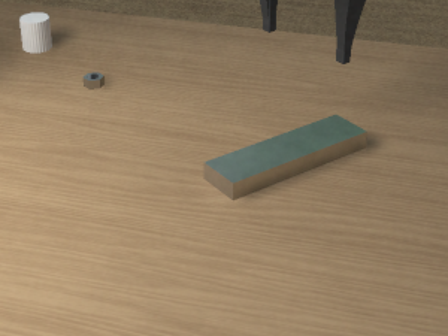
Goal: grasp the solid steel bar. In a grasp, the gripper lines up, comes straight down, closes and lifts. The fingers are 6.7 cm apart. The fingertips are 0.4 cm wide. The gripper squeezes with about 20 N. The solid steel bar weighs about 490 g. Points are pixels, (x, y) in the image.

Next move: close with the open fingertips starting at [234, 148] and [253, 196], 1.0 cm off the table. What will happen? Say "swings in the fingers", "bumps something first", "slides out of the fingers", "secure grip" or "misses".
swings in the fingers
